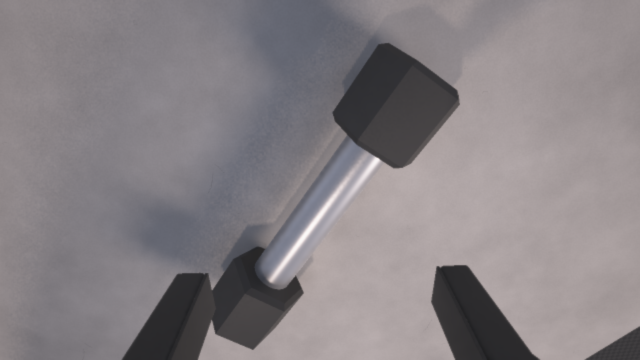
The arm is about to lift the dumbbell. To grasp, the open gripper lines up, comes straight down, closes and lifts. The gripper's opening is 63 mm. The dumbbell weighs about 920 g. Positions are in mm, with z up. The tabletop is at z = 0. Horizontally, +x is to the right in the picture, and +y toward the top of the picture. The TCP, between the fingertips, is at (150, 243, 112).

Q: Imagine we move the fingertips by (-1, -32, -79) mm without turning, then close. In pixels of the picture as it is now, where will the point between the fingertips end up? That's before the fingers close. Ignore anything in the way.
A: (317, 227)

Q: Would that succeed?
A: No

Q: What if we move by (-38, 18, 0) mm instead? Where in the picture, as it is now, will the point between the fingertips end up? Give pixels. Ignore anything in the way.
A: (179, 235)

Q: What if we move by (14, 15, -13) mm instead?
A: (367, 218)
